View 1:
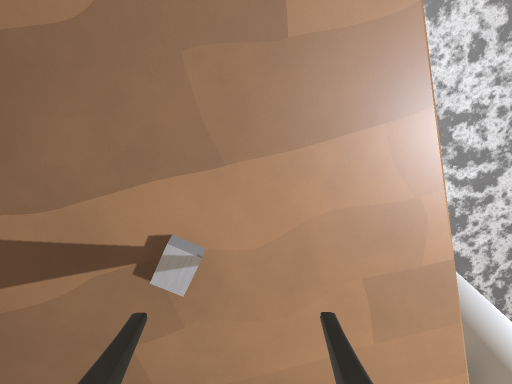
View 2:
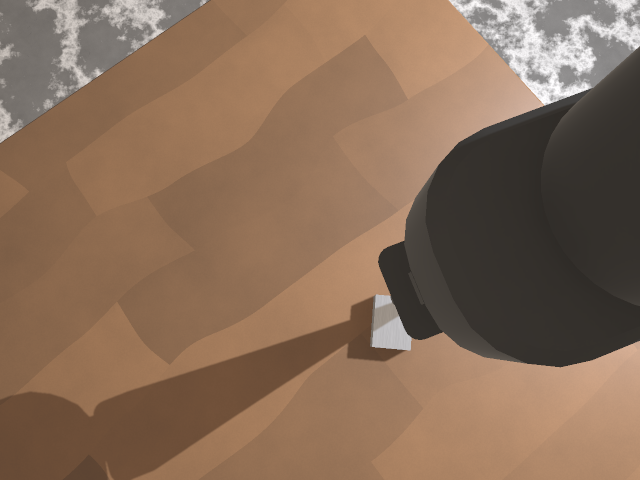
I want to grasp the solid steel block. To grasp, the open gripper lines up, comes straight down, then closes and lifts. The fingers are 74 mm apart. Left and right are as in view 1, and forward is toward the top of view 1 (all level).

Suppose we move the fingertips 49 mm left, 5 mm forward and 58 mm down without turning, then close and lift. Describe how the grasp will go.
A finger catches its edge, and pushes it aside.

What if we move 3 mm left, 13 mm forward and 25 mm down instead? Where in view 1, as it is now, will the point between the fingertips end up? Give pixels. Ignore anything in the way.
[229, 259]

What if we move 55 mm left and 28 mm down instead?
[130, 278]
